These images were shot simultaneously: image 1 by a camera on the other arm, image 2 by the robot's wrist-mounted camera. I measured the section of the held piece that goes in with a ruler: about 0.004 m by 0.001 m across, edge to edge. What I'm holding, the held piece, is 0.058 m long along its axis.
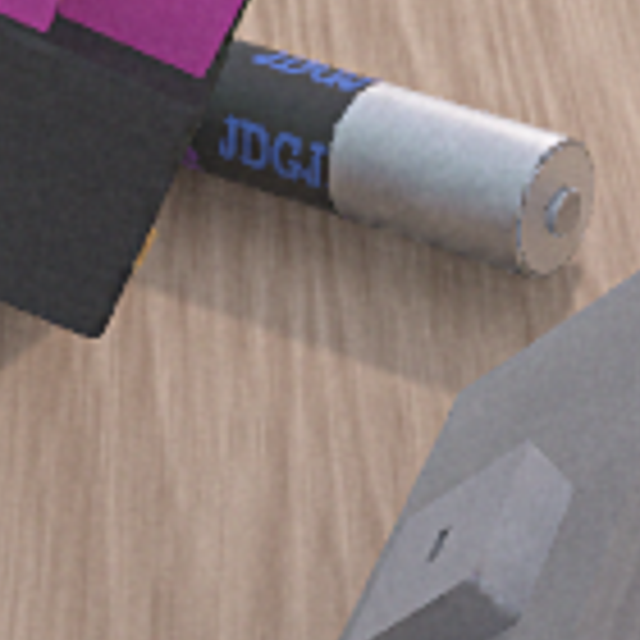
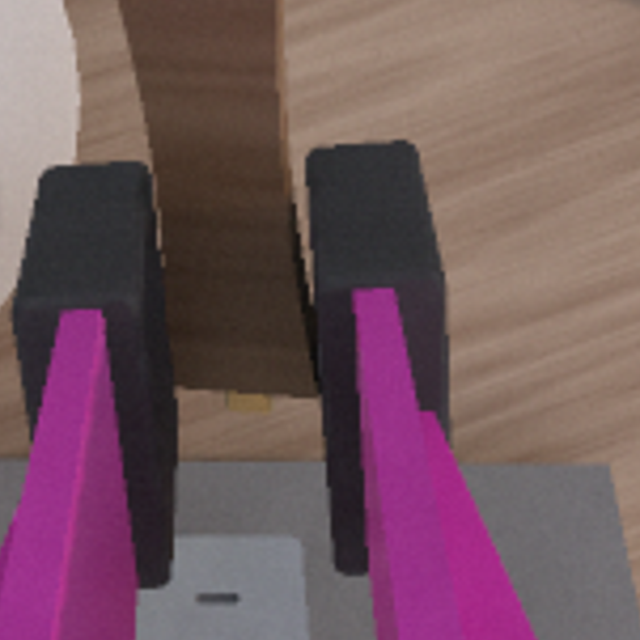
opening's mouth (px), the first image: (437, 546)
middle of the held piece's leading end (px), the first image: (145, 252)
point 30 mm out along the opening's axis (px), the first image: (137, 251)
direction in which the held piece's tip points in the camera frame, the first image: [0.66, 0.60, 0.45]
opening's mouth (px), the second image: (217, 598)
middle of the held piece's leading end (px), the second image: (249, 407)
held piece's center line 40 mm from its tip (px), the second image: (208, 48)
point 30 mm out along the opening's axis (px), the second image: (238, 406)
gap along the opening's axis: 29.5 mm
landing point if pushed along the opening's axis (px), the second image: (227, 596)
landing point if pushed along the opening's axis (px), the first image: (438, 539)

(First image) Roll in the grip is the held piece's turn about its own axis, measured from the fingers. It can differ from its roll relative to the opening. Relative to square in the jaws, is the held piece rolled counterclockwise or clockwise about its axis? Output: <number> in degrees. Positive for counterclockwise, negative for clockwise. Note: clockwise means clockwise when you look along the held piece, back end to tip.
-10.4

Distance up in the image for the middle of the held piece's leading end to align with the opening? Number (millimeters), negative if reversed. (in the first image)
-0.4

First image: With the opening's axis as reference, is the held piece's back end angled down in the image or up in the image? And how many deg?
down, 4.0 degrees

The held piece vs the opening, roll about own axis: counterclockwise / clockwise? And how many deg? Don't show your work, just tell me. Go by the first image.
clockwise, 10.8 degrees

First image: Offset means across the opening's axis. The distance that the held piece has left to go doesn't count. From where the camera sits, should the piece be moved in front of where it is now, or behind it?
in front

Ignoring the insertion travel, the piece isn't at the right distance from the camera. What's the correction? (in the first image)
Bring it closer to the camera.

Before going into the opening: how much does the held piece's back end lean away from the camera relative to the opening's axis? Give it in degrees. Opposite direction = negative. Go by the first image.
-7.1

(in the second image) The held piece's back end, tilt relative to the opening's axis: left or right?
left
